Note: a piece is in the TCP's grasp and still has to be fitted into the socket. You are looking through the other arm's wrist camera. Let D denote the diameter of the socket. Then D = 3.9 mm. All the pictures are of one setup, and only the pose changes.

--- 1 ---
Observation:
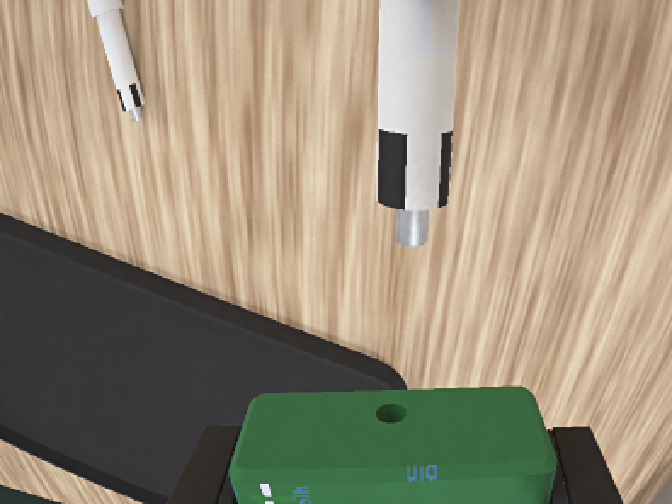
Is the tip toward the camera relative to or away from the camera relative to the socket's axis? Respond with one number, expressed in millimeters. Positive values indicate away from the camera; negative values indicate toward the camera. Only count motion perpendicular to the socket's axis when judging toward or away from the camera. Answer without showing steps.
3.2

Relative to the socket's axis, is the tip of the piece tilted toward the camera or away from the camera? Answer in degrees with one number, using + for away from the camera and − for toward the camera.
1

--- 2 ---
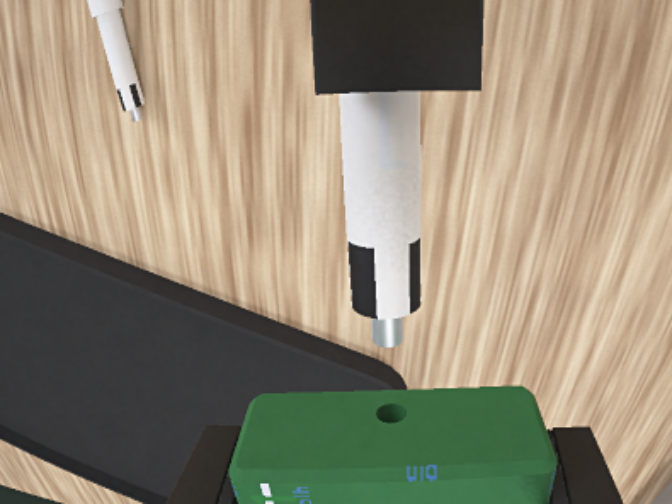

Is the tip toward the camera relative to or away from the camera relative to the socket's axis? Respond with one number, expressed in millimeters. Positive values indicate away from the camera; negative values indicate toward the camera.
0.0

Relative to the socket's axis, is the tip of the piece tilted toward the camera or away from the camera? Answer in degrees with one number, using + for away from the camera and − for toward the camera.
0

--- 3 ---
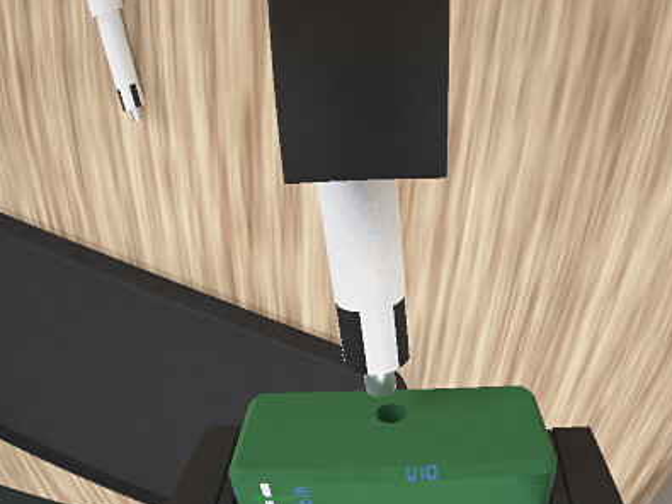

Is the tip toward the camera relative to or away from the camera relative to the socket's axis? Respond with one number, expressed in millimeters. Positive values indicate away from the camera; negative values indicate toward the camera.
-0.5

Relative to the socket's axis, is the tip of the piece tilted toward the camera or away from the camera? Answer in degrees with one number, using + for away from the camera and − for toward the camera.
1
